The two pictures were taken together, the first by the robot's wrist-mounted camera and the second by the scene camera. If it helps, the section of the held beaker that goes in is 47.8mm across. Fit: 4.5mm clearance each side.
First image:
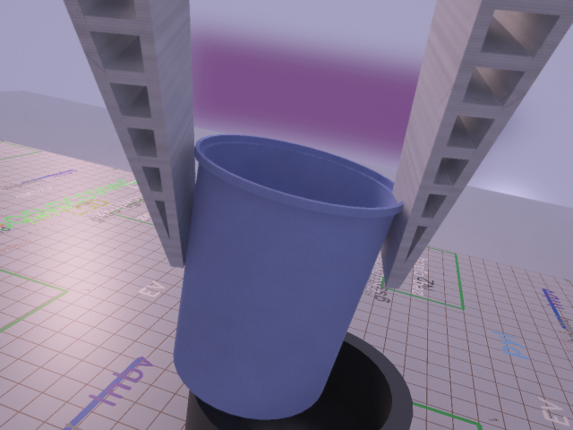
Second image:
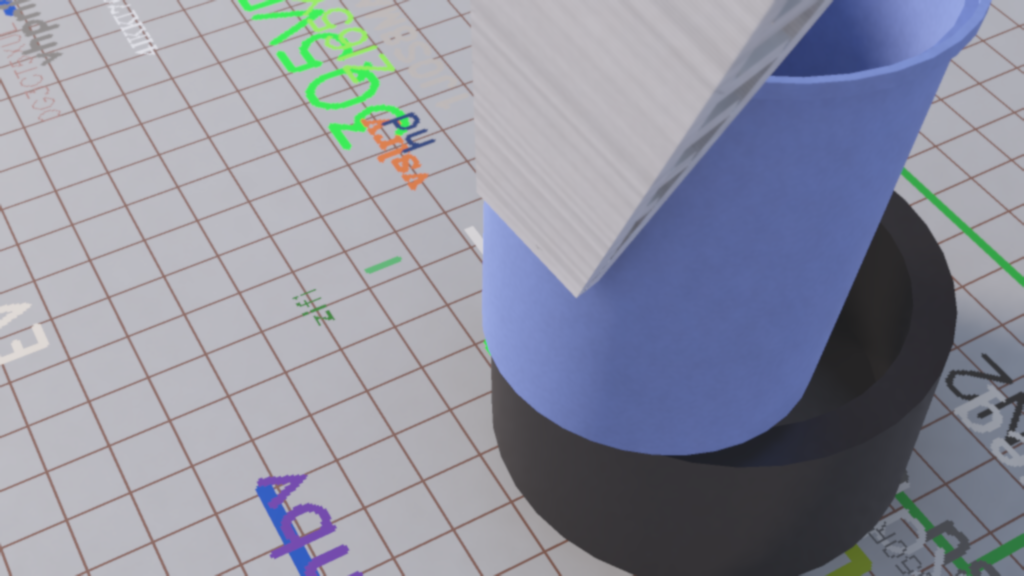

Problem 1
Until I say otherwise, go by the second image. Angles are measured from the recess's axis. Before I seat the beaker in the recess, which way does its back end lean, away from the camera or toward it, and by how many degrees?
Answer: Away from the camera, by 4 degrees.

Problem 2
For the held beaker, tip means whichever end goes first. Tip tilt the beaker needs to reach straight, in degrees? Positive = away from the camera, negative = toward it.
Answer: +4°

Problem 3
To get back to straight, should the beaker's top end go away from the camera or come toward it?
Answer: Toward

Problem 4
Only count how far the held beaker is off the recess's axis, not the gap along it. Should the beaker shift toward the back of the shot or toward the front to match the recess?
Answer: Toward the back

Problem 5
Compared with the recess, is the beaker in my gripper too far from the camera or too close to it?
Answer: It's too close to the camera.

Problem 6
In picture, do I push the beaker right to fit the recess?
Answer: Yes

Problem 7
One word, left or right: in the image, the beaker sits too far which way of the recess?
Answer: left

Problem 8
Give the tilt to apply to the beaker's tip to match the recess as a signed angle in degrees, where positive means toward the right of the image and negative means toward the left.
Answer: +4°

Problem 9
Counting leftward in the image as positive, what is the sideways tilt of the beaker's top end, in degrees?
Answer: -4°

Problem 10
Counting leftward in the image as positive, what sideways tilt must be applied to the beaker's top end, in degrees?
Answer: 4°
